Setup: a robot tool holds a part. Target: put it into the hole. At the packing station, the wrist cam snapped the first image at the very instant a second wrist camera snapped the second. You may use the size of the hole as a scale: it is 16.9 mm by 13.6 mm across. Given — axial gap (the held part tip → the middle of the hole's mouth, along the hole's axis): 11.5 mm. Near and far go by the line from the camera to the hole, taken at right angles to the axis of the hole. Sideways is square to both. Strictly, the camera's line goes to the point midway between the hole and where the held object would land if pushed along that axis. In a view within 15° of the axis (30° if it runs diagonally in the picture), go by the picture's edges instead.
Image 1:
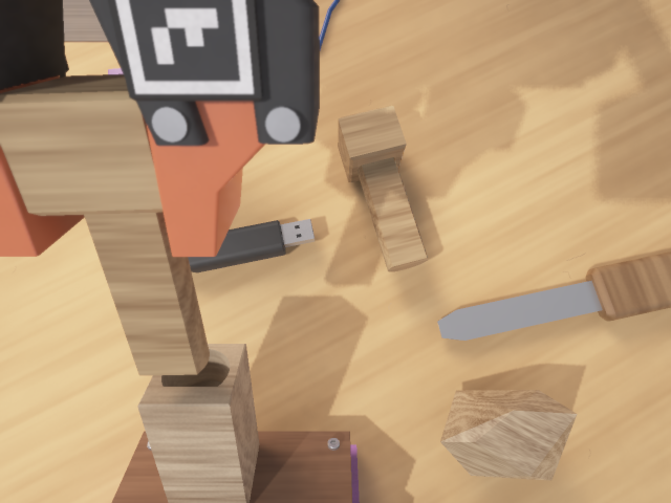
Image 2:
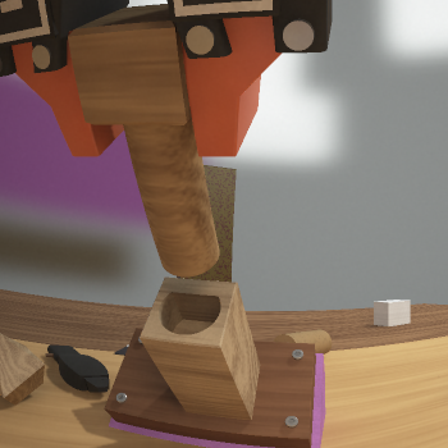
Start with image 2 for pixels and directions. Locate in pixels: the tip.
(190,255)
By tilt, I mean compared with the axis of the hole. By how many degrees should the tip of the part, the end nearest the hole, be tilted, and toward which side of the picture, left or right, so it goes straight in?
2° to the right
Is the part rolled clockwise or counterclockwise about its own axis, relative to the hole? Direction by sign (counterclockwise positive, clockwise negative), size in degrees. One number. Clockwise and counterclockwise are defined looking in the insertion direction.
0
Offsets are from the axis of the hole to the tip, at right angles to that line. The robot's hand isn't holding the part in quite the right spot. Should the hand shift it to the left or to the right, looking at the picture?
It should shift it to the left.
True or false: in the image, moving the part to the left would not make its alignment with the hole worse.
True
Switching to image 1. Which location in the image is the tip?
(174,360)
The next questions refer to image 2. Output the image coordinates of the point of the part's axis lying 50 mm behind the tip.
(150,60)
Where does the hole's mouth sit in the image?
(189,308)
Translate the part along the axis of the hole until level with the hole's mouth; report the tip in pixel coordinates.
(200,285)
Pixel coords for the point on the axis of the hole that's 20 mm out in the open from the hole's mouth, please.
(168,252)
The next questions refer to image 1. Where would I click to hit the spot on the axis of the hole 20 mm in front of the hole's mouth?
(182,308)
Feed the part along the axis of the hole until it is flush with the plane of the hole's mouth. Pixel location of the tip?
(183,396)
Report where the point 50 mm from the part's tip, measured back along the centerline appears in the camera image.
(112,141)
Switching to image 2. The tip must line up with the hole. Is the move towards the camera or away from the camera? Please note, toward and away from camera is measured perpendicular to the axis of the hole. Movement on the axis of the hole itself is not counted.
Towards
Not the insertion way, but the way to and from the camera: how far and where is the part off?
7 mm too far from the camera
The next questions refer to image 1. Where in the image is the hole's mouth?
(196,371)
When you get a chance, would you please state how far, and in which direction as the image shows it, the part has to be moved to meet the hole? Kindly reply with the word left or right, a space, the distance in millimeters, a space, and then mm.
right 4 mm
